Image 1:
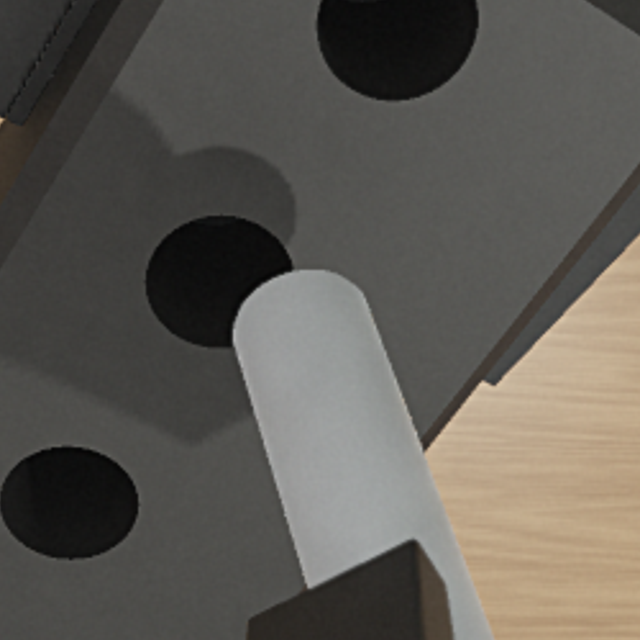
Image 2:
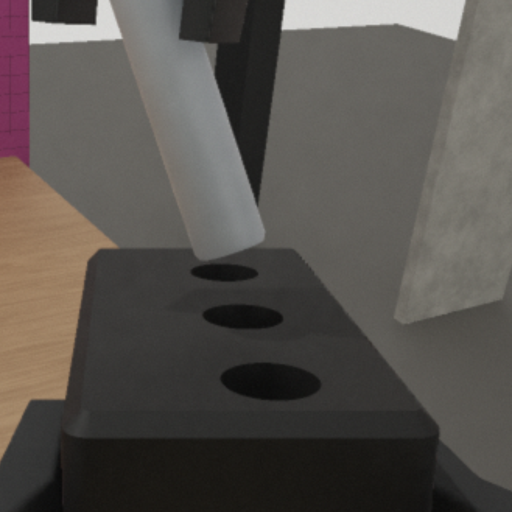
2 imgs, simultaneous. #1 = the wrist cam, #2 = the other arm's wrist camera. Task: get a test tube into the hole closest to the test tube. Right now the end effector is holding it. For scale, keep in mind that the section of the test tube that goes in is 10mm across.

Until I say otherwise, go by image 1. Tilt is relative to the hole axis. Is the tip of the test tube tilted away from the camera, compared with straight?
No
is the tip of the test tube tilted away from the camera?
no
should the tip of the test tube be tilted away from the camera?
yes
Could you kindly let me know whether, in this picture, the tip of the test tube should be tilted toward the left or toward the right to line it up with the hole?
The tip should be tilted toward the right.
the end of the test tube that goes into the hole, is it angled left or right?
left
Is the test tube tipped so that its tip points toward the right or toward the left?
Its tip points toward the left.
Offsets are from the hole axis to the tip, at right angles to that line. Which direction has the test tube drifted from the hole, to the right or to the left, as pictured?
It has drifted to the right.
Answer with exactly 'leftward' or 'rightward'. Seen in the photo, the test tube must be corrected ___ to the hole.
leftward
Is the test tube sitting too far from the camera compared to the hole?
No
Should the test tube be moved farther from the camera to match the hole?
Yes
